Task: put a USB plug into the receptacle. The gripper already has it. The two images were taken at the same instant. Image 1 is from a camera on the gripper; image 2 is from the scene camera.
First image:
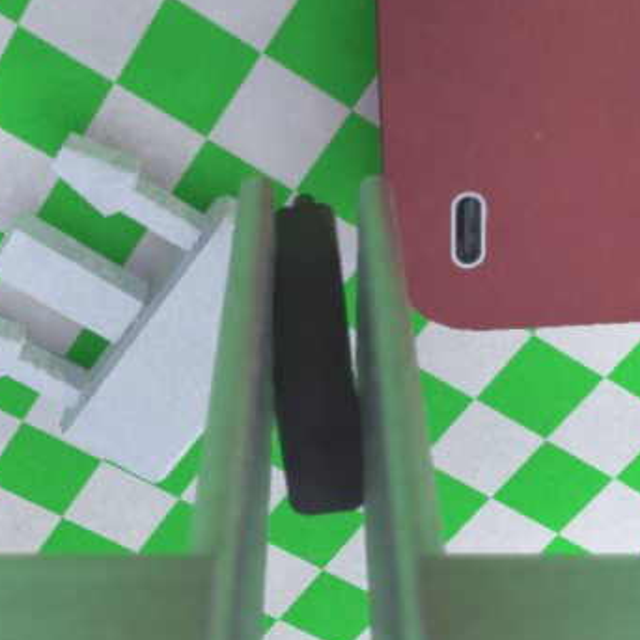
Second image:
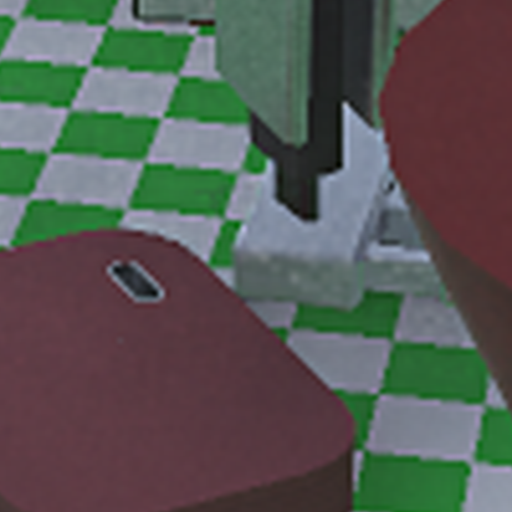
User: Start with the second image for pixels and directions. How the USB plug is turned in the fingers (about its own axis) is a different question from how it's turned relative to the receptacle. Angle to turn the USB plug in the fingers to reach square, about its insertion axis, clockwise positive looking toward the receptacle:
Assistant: +6°
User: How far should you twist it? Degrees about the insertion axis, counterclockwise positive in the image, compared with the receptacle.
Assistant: -3
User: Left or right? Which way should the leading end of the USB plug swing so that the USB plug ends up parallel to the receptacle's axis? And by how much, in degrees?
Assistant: Left, 2 degrees
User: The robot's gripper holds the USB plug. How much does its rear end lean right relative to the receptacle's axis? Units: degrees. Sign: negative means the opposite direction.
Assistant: -2
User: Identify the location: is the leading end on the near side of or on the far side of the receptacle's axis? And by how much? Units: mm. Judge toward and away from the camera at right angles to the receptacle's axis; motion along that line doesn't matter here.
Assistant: Far side, 3.5 mm
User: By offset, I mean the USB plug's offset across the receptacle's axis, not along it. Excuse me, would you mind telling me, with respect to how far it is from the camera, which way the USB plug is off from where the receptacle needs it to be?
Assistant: Too far from the camera
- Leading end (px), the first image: (306, 227)
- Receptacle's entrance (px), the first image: (468, 230)
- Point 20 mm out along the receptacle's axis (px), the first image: (492, 318)
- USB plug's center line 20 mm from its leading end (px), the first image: (313, 326)
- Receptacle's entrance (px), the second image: (135, 282)
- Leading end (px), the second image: (297, 208)
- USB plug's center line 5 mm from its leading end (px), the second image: (296, 171)
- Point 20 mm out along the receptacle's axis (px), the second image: (136, 131)
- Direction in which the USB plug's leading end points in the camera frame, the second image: [-0.01, 0.81, 0.58]
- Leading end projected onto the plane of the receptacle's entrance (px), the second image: (295, 270)
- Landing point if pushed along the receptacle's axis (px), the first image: (307, 194)
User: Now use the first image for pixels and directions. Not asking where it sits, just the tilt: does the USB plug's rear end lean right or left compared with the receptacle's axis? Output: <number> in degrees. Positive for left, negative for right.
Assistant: -2
